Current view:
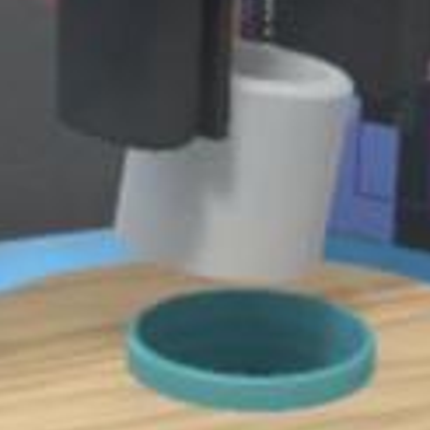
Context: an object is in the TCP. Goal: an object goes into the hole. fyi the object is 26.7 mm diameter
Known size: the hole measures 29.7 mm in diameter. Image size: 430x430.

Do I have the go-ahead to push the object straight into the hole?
Not yet. Swing the object's top 8° to the left and 2° nearer to the camera, pivoting on its lower end. Shift the object 4.8 mm to the right and 4.3 mm nearer to the camera. Then guide it straight in.
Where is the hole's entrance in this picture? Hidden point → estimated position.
[251, 330]
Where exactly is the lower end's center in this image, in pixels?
[216, 245]
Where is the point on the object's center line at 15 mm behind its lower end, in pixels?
[237, 134]
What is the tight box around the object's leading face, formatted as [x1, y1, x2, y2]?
[114, 211, 317, 282]
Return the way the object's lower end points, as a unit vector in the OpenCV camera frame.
[-0.18, 0.95, 0.25]
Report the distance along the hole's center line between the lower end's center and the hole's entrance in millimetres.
10.0 mm
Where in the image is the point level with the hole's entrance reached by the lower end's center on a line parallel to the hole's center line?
[214, 317]
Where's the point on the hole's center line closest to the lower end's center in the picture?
[253, 257]
